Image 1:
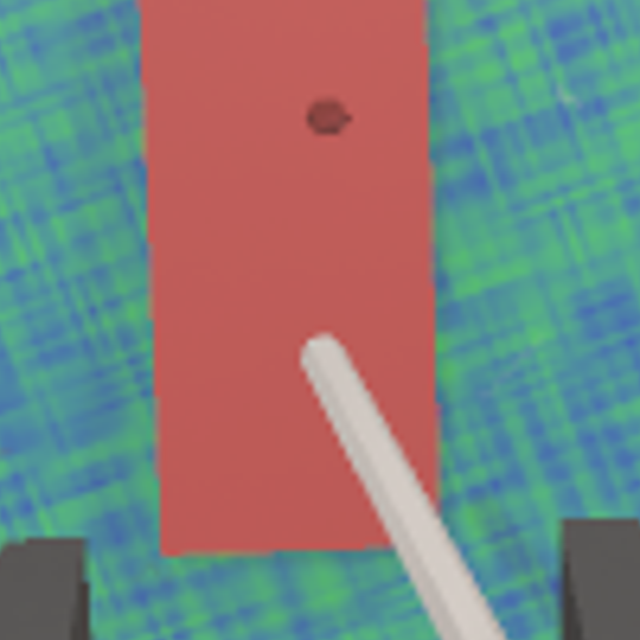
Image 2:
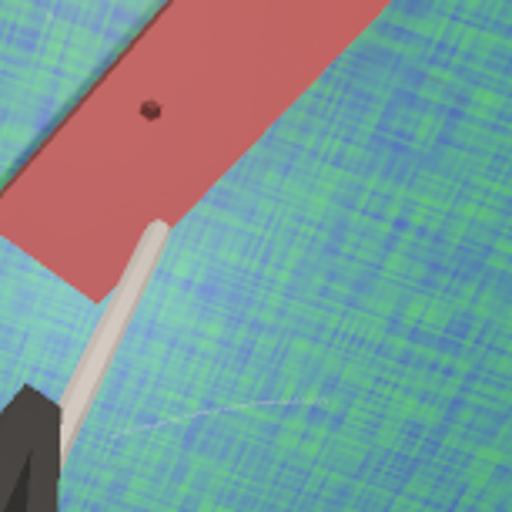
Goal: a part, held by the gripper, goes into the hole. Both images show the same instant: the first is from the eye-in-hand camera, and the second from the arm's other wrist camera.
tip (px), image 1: [322, 354]
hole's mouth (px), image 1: [327, 118]
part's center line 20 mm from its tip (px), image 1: [374, 452]
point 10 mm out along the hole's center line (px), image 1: [329, 145]
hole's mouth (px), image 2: [151, 110]
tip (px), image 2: [159, 229]
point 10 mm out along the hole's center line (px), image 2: [144, 140]
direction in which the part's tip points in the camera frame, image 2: [0.23, -0.30, 0.93]
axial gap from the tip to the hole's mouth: 42.7 mm
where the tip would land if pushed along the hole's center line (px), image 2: [185, 84]
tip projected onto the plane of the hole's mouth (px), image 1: [315, 200]

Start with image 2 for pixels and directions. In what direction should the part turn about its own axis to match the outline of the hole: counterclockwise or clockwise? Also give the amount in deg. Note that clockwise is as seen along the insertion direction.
Unclear from this view: probably between 48 degrees clockwise and 6 degrees clockwise. A closer look or another angle would help.

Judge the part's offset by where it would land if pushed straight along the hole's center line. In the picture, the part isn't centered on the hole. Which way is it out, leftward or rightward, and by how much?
Rightward, 4.5 mm

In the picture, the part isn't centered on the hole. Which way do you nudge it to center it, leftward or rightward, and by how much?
Leftward, 4.5 mm

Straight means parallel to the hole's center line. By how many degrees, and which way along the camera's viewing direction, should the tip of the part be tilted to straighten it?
4° toward the camera

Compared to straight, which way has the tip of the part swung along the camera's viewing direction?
Away from the camera

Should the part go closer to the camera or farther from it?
Farther

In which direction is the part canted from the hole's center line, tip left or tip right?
right

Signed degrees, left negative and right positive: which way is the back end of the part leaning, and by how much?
-8°
